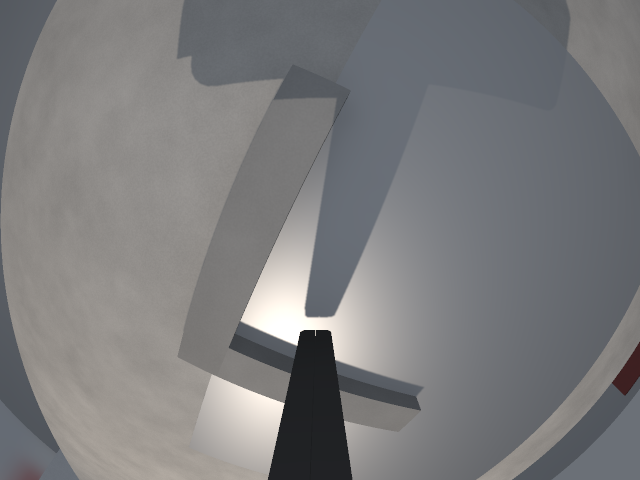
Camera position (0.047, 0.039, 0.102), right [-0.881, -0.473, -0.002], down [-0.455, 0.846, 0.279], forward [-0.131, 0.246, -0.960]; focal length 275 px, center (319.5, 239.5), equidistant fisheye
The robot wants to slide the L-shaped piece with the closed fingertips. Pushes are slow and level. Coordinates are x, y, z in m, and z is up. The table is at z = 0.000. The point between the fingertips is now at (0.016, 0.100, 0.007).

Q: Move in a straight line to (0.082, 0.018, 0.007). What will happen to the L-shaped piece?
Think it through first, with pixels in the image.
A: The push goes from (315, 333) to (260, 67).
In the image, it goes mostly up.
The center of mass is at (284, 323).
The push's line passes right of the center of mass.
Pushing up, right of the center of mass, turns it counterclockwise.
Answer: It slides, and turns counterclockwise by about 15° (seen from above).
